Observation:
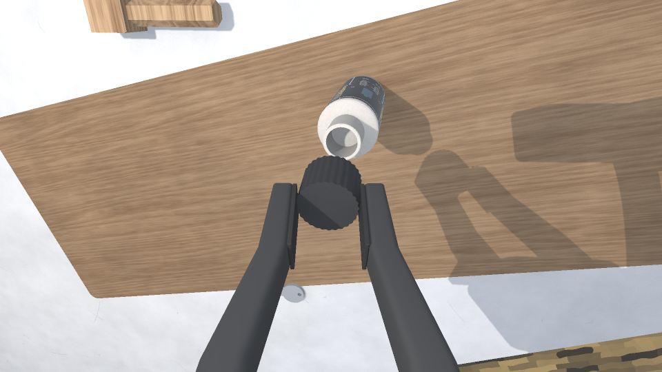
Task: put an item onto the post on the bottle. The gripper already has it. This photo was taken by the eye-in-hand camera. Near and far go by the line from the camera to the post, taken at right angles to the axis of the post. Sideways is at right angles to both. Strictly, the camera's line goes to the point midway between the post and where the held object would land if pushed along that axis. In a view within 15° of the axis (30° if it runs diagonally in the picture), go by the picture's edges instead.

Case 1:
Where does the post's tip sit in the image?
(341, 142)
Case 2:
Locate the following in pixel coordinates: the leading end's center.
(332, 179)
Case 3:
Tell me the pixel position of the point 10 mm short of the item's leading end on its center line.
(329, 193)
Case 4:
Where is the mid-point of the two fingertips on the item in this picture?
(328, 196)
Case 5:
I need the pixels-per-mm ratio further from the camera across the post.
1.8
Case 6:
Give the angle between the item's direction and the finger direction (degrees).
11
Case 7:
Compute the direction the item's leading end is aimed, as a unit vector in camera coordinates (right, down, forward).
[0.13, -0.60, 0.79]
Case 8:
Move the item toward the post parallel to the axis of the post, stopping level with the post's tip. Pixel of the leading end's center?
(343, 152)
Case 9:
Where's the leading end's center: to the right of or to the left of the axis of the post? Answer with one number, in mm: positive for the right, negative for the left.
3.0
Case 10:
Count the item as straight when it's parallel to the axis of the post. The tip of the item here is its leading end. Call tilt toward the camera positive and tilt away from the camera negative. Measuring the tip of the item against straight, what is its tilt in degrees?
+9°
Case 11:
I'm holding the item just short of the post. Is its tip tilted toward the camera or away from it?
Toward the camera.
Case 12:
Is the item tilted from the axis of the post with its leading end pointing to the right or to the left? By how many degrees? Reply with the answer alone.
7 degrees left
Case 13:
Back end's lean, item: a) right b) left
a
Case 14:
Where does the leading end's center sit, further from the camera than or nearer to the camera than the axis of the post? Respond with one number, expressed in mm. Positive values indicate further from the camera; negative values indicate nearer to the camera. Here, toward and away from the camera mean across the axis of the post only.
4.5
